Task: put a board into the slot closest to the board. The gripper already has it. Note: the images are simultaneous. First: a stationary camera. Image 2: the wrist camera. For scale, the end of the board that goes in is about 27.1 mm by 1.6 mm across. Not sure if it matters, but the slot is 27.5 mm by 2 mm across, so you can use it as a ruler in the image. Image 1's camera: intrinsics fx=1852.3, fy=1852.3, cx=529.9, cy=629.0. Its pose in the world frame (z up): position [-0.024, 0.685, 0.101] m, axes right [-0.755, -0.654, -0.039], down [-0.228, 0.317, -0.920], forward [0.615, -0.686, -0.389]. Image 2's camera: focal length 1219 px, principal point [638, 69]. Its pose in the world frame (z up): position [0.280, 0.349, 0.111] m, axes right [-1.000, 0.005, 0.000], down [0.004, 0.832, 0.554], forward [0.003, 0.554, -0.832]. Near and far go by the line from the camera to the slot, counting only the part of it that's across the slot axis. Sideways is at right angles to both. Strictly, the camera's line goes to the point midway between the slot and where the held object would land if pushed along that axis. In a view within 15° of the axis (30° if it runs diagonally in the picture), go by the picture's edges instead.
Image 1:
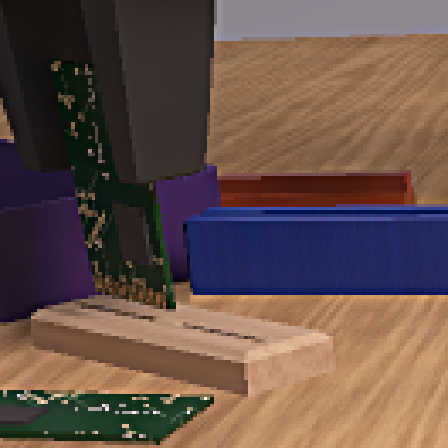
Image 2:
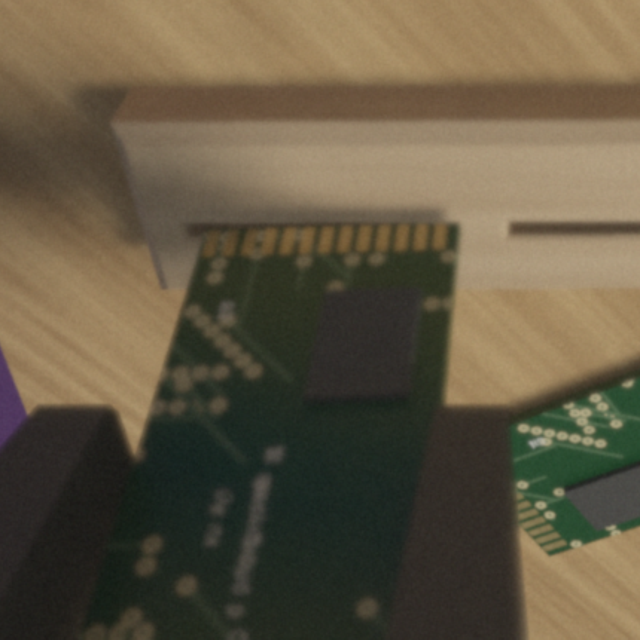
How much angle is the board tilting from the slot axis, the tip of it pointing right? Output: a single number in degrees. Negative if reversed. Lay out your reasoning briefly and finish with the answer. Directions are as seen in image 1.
Tip at [135, 300]
50 mm back along its center line: [93, 72]
If it were straight, that would be at [106, 68]
The difference has a component of 13.8 px left
At about 4.82 px/mm, that's 13.8 / 4.82 = 2.9 mm
Its tail end leans asin(2.9 / 50) = 3° that way, so its tip points right
Final answer: 3

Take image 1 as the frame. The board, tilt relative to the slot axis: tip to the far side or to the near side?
far side

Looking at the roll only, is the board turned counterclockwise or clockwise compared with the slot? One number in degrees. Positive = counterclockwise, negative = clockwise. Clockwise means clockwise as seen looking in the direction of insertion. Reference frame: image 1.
0

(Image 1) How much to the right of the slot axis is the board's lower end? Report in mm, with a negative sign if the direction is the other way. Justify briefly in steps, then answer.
Tip at [135, 300], slot at [117, 311]
Gap along the axis ≈ 2.3 mm
Pushed straight in, it lands at [136, 311]
Its miss has a component of 18.5 px right
Scale that way ≈ 4.55 px/mm
Offset = 18.5 / 4.55 = 4.1 mm
Final answer: 4.1
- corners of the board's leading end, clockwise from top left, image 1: [95, 292], [100, 289], [176, 309], [171, 311]
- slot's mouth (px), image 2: [309, 231]
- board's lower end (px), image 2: [334, 229]
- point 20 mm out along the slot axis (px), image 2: [262, 368]
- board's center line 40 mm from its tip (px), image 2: [263, 585]
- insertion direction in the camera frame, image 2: [0.00, -0.55, 0.83]
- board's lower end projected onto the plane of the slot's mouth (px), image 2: [339, 215]
